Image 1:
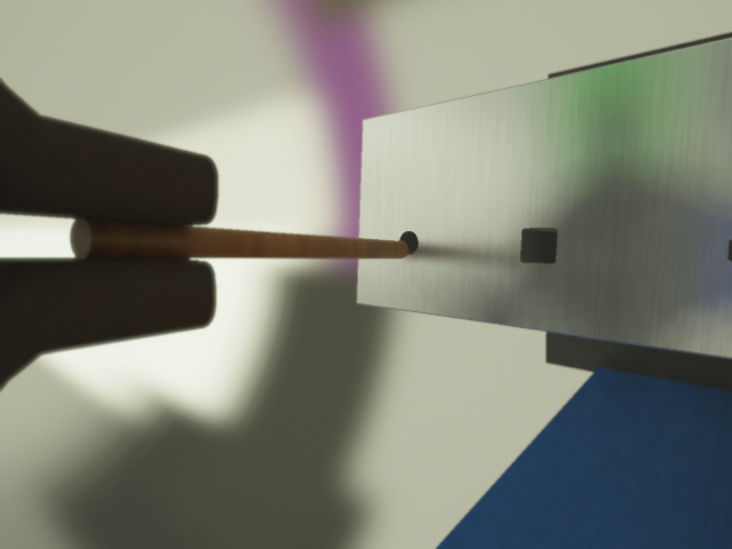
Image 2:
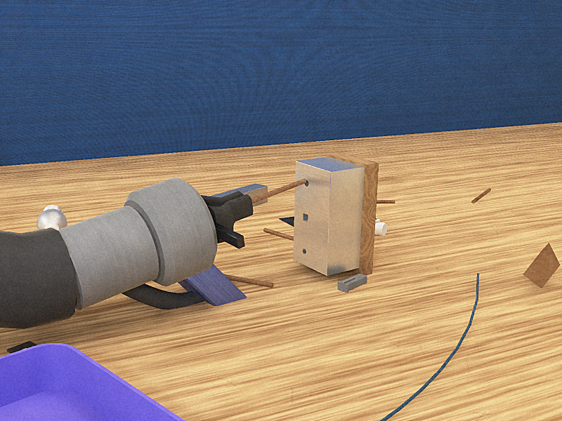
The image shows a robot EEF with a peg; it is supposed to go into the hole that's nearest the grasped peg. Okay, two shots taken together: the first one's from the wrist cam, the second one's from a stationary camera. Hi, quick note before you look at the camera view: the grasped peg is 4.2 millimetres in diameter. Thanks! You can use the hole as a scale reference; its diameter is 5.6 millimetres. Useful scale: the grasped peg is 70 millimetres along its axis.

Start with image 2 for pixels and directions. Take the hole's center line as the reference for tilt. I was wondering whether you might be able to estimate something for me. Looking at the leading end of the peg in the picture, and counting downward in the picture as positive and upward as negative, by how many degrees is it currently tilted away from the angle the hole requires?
-10.0°
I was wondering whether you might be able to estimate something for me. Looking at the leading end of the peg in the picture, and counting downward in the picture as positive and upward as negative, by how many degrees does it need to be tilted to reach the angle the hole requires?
+10.0°
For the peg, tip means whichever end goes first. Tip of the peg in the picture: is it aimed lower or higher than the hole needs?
higher
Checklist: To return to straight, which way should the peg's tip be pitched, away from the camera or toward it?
The tip should be pitched 3.1° away from the camera.
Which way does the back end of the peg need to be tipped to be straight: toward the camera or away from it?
The back end needs to be tipped toward the camera.
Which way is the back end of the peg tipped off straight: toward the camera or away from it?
The back end is tipped away from the camera.
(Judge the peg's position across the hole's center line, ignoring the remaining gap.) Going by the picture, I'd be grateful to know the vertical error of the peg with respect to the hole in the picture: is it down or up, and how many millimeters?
Up, 2.2 mm
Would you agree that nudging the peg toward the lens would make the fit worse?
No
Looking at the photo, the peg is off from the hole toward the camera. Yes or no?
No
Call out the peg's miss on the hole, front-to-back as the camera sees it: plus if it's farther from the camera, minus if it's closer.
+1.1 mm
